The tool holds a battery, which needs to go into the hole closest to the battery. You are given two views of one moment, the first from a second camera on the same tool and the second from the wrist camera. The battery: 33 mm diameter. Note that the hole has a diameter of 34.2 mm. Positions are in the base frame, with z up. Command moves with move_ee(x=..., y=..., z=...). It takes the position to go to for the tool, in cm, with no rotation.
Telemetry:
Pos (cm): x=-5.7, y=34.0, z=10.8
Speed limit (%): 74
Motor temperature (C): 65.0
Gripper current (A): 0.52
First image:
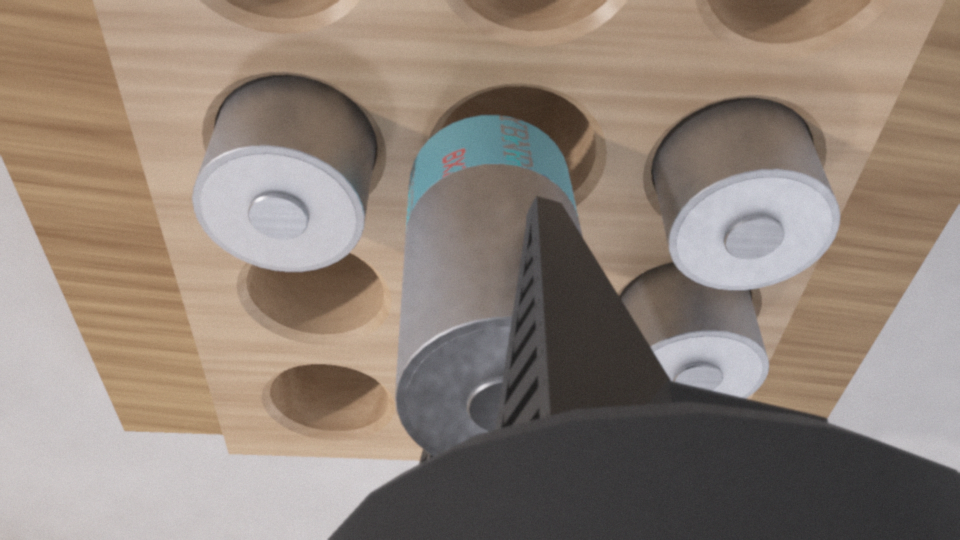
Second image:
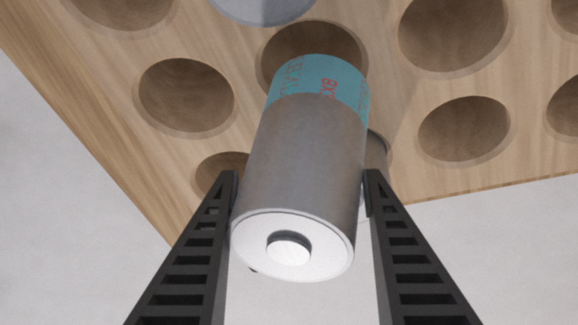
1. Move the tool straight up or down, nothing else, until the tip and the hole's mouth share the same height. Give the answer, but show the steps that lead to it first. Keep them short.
Now at x=-5.7, y=34.0, z=10.8
Move by x=0.0, y=0.0, z=-0.8
x: -5.7 + 0.0 = -5.7
y: 34.0 + 0.0 = 34.0
z: 10.8 - 0.8 = 10.0
Answer: move_ee(x=-5.7, y=34.0, z=10.0)
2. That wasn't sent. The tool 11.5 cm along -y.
move_ee(x=-5.7, y=22.5, z=10.8)
